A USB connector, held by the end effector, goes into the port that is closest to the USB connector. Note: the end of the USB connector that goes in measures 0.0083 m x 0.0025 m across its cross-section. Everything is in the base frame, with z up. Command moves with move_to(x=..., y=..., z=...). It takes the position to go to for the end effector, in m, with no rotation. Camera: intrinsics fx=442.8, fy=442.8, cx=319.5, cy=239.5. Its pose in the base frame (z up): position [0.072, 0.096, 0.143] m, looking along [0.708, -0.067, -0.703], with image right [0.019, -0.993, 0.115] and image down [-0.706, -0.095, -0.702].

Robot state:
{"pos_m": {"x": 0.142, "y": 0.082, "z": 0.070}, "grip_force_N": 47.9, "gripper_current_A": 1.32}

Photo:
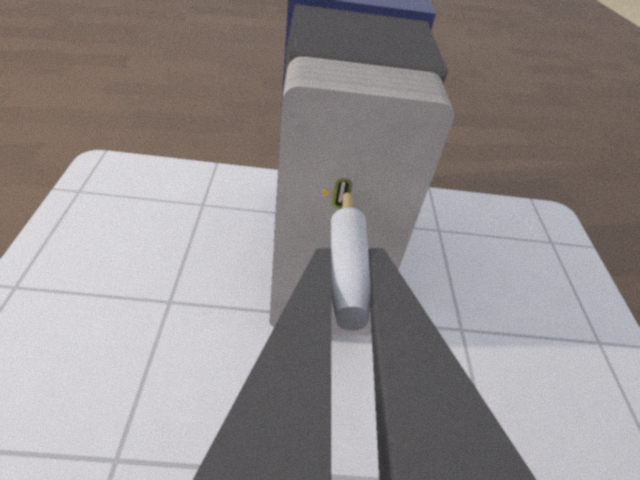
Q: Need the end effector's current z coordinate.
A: 0.070

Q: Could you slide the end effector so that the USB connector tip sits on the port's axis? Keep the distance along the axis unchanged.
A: move_to(x=0.142, y=0.084, z=0.071)
